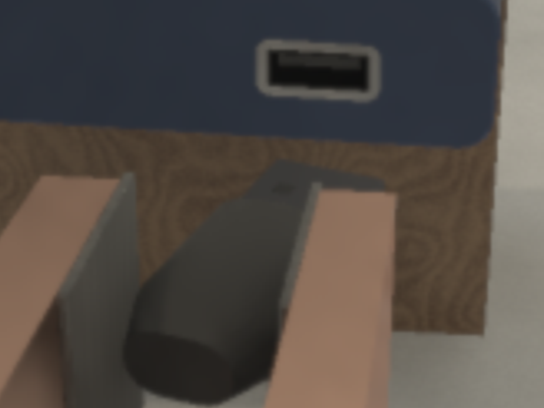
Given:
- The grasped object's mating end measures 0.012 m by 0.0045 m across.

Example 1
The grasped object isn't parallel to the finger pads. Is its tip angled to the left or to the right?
Right

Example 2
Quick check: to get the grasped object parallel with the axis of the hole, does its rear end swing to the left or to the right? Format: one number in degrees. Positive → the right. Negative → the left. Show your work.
Tip at (330, 186)
30 mm back along its center line: (190, 353)
If it were straight, that would be at (285, 350)
The difference has a component of 90.1 px to the left
At about 12.0 px/mm, that's 90.1 / 12.0 = 7.5 mm
Its rear end leans asin(7.5 / 30) = 14° that way, so its tip points to the right
Answer: 14

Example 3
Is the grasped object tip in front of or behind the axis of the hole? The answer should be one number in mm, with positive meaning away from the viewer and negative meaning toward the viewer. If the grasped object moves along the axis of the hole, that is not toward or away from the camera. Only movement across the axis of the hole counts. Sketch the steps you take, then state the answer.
Tip at (330, 186), hole at (318, 70)
Gap along the axis ≈ 24.3 mm
Pushed straight in, it lands at (355, 94)
Its miss has a component of 11.6 px away from the viewer
Scale that way ≈ 7.57 px/mm
Offset = 11.6 / 7.57 = 1.5 mm
Answer: 1.5

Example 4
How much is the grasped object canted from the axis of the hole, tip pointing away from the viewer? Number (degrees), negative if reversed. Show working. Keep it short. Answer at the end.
Tip at (330, 186)
30 mm back along its center line: (190, 353)
If it were straight, that would be at (285, 350)
The difference has a component of 35.8 px away from the viewer
At about 9.92 px/mm, that's 35.8 / 9.92 = 3.6 mm
Its rear end leans asin(3.6 / 30) = 7° that way, so its tip points toward the viewer
Answer: -7
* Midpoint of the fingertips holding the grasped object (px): (226, 295)
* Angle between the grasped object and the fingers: 17°
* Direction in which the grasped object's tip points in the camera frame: [0.25, -0.40, 0.88]
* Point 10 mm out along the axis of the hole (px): (306, 104)
